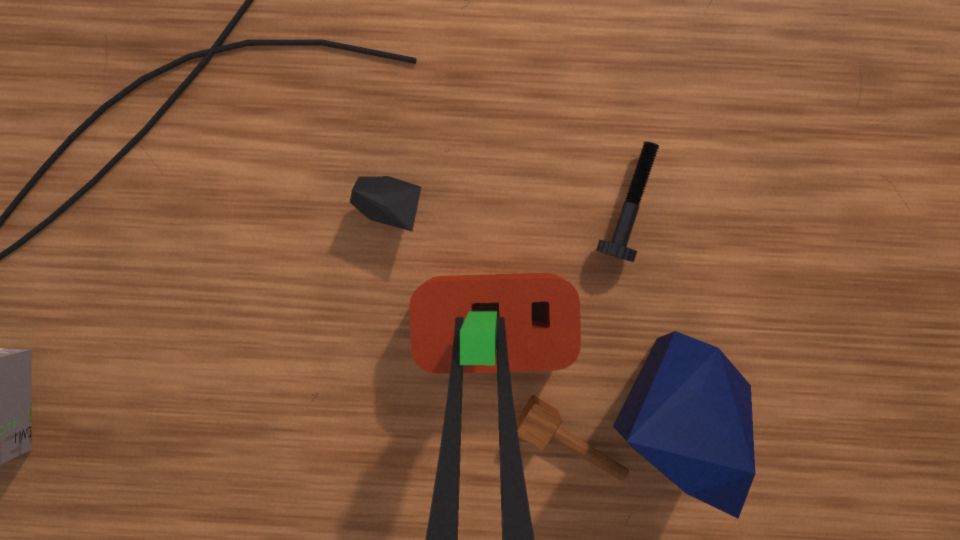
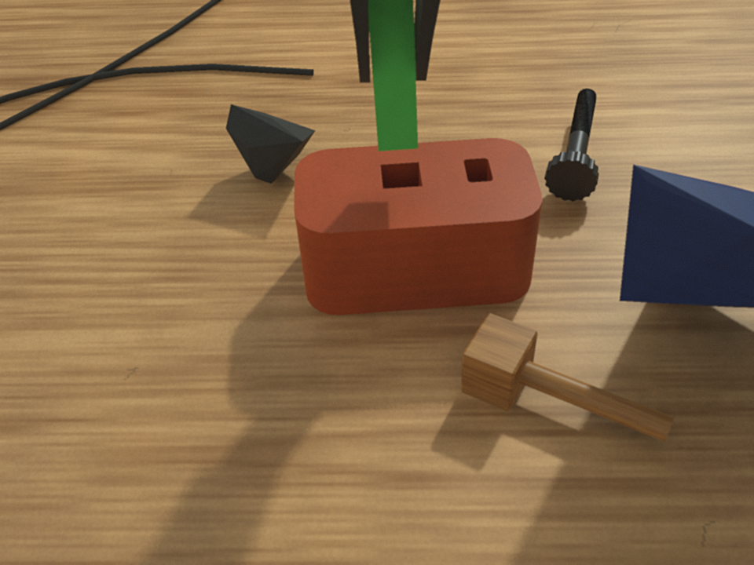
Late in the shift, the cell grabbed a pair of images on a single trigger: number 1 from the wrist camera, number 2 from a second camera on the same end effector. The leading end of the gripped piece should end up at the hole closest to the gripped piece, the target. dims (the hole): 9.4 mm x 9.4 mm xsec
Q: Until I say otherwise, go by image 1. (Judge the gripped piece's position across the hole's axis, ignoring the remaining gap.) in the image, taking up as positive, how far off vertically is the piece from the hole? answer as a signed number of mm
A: -1.3 mm

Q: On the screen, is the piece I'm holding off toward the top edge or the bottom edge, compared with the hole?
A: bottom

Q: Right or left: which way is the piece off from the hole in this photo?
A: It's off to the left.

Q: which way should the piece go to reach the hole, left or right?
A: right
